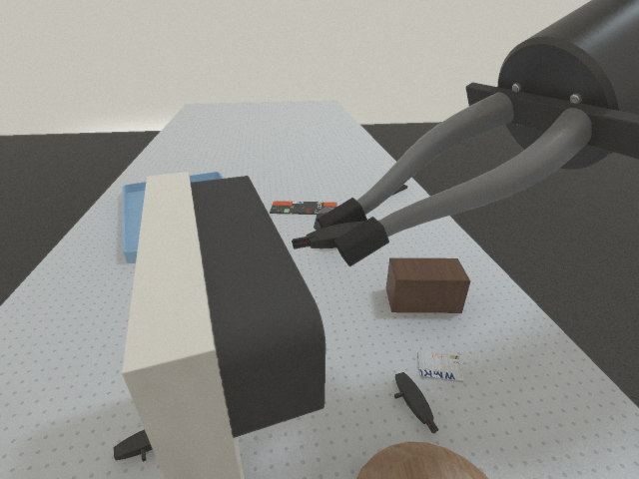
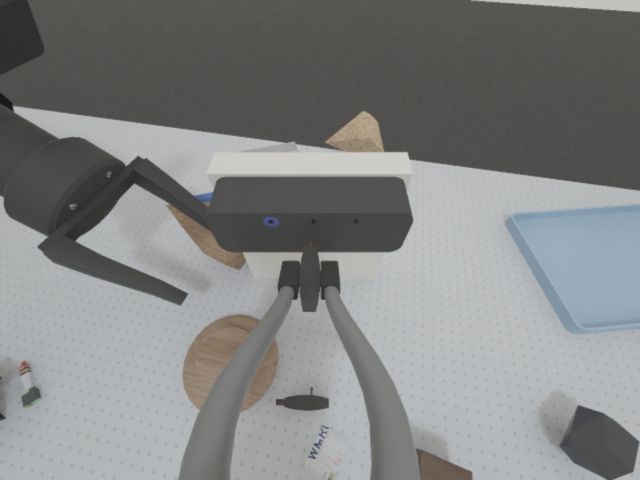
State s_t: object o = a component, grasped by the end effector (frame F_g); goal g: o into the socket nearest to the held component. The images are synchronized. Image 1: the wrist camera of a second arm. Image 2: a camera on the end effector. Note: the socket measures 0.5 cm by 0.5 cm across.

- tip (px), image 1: [293, 244]
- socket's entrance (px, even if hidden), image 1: [272, 235]
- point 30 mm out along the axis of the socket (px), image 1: [333, 225]
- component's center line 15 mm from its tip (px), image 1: [323, 238]
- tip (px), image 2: [310, 238]
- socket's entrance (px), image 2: [313, 221]
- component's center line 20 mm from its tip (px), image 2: [310, 266]
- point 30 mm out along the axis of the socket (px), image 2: [312, 263]
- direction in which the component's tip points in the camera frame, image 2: [0.00, -0.83, 0.55]
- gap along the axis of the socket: 9.1 mm
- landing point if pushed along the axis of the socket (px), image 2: [311, 226]
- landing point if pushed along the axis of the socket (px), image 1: [273, 247]

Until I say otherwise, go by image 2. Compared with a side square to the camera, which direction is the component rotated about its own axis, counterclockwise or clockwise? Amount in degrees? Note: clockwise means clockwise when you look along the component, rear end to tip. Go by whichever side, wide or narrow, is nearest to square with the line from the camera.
Can't tell exactly from this view: somewhere between 40° clockwise and 10° counterclockwise. A closer look or another angle would help.

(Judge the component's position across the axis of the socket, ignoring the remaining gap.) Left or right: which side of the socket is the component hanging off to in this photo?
left

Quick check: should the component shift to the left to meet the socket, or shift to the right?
It should shift to the right.

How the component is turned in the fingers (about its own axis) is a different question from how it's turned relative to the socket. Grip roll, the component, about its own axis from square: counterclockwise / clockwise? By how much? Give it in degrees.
Can't tell exactly from this view: somewhere between 10° clockwise and 21° counterclockwise. A closer look or another angle would help.

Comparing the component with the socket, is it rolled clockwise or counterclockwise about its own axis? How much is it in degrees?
Hard to tell from this view: probably between 7° clockwise and 24° counterclockwise. I'd look again from closer, or from another side.

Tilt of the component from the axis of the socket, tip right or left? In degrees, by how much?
0°

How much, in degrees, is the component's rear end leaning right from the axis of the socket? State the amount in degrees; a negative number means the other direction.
0

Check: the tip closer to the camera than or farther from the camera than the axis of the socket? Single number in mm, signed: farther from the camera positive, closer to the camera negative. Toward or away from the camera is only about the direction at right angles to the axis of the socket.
+5.4

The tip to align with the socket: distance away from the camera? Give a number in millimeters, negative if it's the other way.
-5.4
